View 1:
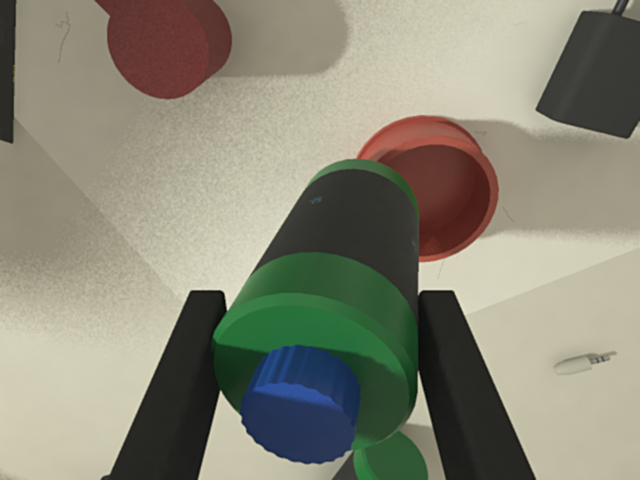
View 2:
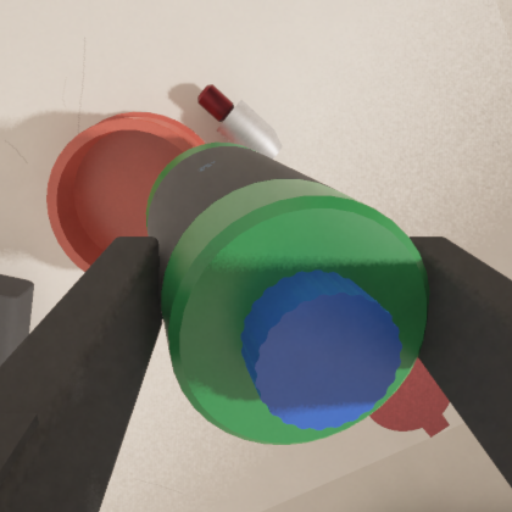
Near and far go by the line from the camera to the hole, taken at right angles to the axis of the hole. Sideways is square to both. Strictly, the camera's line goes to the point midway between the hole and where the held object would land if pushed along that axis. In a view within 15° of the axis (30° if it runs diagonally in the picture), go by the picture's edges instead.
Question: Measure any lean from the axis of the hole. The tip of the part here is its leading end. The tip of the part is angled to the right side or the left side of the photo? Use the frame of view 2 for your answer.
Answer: It is angled to the left side.

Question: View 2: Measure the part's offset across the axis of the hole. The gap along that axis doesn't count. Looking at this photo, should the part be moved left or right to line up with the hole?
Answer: It should be moved left.

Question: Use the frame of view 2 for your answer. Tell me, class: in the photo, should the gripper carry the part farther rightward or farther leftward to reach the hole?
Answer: It should carry it farther leftward.

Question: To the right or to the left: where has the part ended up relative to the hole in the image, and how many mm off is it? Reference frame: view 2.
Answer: To the right, 35 mm

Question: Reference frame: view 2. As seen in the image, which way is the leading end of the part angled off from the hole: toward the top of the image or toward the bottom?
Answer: top

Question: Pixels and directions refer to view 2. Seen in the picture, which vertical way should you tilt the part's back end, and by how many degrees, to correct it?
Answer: Up, 2°
